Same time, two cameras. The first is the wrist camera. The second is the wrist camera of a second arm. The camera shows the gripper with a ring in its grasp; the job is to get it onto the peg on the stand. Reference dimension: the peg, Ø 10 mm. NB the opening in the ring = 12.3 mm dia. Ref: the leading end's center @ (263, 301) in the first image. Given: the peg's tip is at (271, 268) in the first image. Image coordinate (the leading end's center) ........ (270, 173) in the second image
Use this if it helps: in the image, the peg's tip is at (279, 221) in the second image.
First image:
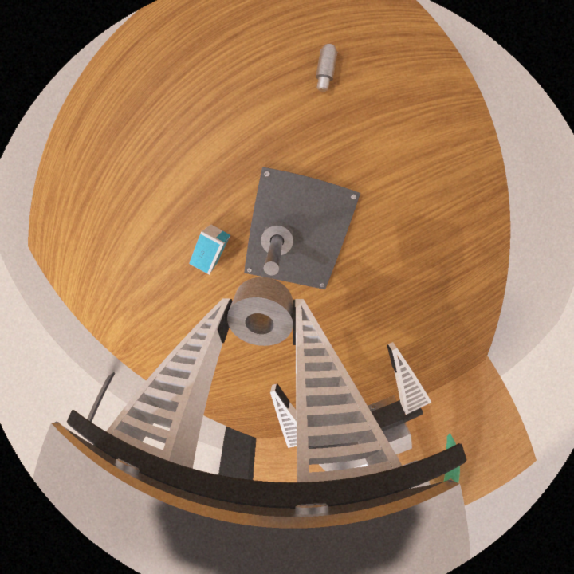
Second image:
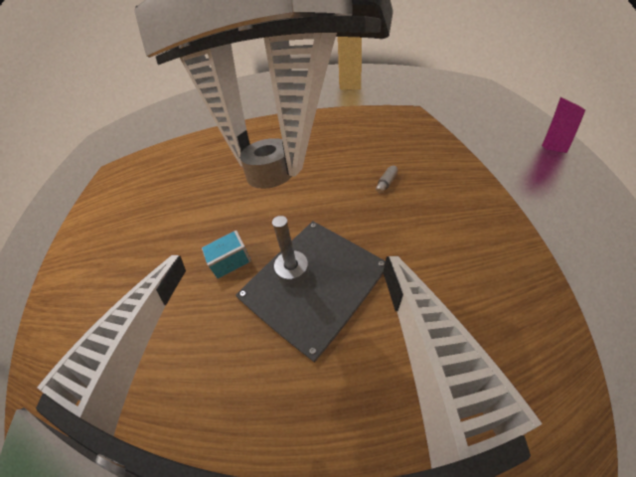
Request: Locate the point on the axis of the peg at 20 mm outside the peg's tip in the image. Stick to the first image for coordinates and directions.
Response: (267, 285)
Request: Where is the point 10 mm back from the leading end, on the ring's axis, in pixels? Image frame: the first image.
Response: (261, 315)
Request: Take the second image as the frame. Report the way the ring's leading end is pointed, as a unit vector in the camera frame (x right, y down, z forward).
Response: [0.07, 0.61, 0.79]
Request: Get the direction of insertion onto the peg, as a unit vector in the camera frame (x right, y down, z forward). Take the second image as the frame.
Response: [0.07, 0.61, 0.79]
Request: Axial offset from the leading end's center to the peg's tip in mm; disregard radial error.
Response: 37.7 mm
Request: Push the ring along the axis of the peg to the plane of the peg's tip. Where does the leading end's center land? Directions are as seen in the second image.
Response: (281, 219)
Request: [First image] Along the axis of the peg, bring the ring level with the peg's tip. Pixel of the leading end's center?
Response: (271, 265)
